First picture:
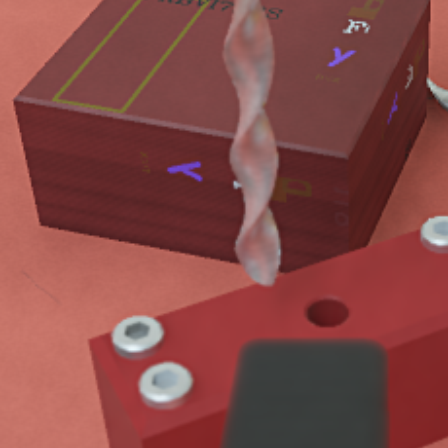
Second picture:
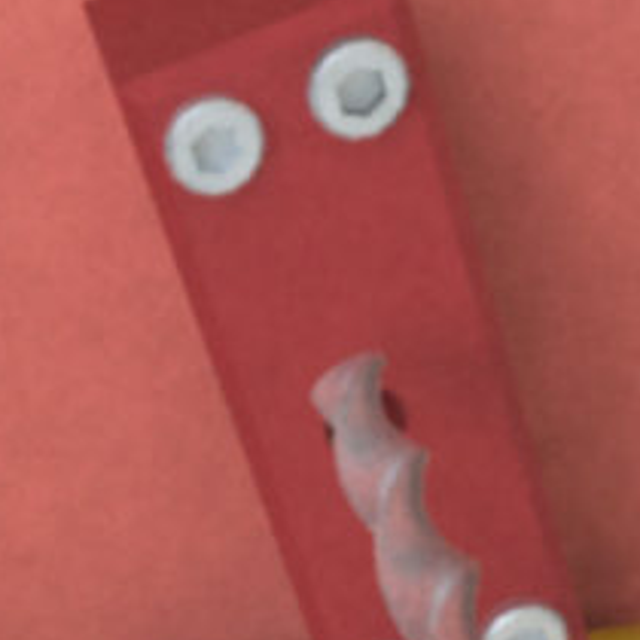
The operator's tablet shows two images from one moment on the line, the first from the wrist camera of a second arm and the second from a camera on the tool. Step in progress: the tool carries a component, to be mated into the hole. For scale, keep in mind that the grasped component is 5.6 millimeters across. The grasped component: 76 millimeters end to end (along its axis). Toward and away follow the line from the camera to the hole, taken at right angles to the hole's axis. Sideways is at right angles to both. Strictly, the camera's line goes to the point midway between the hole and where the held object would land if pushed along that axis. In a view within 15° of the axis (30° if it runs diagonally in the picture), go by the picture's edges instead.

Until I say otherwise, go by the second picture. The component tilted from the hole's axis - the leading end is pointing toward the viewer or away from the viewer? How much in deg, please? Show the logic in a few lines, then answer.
If it were straight, the component would be seen about 27° from end-on
It's seen about 27° from end-on
Its rear end leans 27 - 27 = 0°
=> 0 degrees

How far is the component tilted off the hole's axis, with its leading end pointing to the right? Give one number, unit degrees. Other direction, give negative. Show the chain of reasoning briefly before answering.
Leading end at [348, 378]
30 mm back along its center line: [443, 610]
If it were straight, that would be at [457, 599]
The difference has a component of 17.4 px to the left
At about 18.78 px/mm, that's 17.4 / 18.78 = 0.9 mm
Its rear end leans asin(0.9 / 30) = 2° that way, so its leading end points to the right
=> 2

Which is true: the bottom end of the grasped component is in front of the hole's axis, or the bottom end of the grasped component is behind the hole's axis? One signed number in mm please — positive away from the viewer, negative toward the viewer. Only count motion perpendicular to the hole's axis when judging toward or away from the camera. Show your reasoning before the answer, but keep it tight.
The second picture: leading end at [348, 378], hole at [367, 425]
The first picture: leading end at [258, 273], hole at [327, 311]
Let g be the gap along the axis, d the offset away from the second picture's camera, and s the offset to the right in the second picture
s ≈ 0.3 mm
In the second picture it looks -3.4 mm out along the axis: 0.47 g + 0.88 d = -3.4
In the first picture it looks 5.0 mm out along the axis: 0.74 g + 0.36 d + 0.57 s = 5.0
Solving: g = 11.4 mm, d = -9.9 mm
=> -9.9
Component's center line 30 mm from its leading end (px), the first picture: [249, 71]
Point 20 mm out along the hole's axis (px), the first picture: [324, 193]
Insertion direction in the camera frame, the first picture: [-0.02, 0.74, 0.67]
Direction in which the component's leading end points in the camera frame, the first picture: [-0.05, 0.72, 0.69]
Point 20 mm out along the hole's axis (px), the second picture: [430, 555]
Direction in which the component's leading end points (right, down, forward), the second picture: [0.00, -0.54, 0.84]
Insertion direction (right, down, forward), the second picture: [-0.02, -0.53, 0.85]
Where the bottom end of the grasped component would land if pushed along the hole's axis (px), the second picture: [316, 313]
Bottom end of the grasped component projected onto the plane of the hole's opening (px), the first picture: [263, 338]

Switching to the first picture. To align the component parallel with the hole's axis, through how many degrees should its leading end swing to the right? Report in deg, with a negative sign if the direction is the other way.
1

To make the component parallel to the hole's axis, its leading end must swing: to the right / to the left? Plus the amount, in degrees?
Right, 1 degree
